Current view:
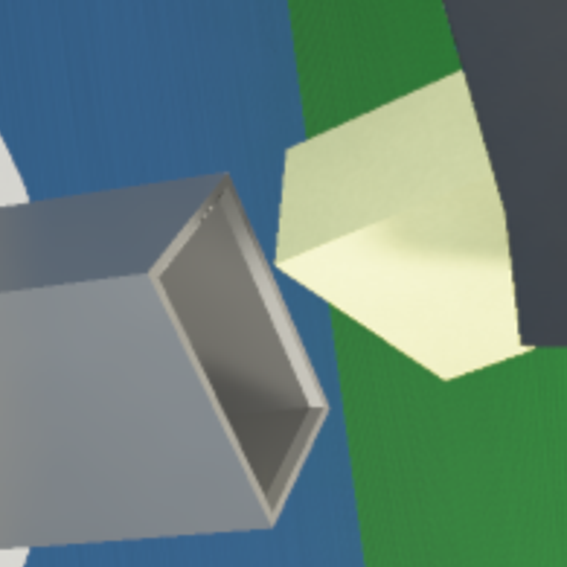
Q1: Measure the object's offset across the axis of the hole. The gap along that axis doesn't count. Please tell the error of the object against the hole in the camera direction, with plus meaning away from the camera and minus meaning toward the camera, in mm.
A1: +1.5 mm

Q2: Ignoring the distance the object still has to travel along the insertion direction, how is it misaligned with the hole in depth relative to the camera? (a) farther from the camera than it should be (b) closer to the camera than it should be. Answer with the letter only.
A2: a

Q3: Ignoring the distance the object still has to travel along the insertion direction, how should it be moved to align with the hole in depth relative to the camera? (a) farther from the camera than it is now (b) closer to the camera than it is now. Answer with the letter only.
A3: b

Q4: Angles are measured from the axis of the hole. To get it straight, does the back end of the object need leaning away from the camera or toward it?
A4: Away from the camera

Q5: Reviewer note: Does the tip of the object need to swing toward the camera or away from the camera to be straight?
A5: The tip needs to swing 8.3° toward the camera.

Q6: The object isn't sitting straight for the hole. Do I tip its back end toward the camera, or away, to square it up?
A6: Away

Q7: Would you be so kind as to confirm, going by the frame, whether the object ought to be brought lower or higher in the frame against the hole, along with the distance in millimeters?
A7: Lower, 7.4 mm

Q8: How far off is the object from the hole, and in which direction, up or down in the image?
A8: 7.4 mm up

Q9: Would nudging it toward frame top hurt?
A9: Yes

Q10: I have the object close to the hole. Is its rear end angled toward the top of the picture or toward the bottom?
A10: Top

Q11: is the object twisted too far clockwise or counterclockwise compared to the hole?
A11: counterclockwise
